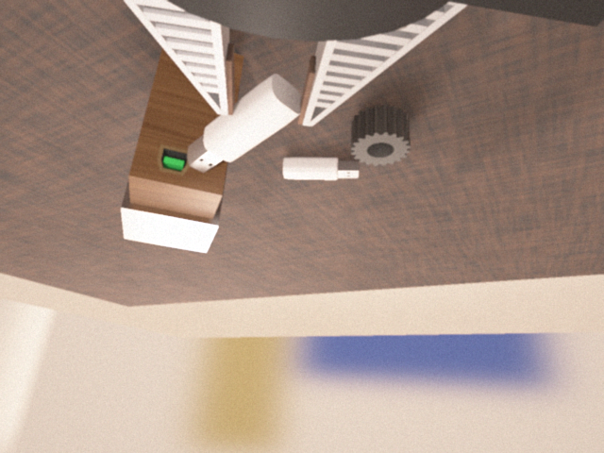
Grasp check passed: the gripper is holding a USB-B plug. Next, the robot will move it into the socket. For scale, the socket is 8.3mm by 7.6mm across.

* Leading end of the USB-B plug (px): [197, 160]
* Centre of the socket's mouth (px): [174, 160]
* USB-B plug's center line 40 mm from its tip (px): [280, 99]
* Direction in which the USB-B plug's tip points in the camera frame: [-0.73, 0.33, 0.59]
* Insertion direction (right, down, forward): [-0.34, 0.35, 0.87]
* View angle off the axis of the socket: 29°
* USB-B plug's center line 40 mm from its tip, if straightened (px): [215, 83]
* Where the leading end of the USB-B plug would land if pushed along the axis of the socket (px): [195, 165]
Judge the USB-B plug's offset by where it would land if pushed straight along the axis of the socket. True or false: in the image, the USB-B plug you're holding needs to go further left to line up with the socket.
True
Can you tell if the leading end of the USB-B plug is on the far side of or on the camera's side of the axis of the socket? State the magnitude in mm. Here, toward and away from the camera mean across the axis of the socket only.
0.0 mm
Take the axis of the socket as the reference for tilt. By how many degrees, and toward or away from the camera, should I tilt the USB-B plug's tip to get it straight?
7 degrees, away from the camera.
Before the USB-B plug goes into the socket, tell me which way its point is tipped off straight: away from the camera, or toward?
Toward
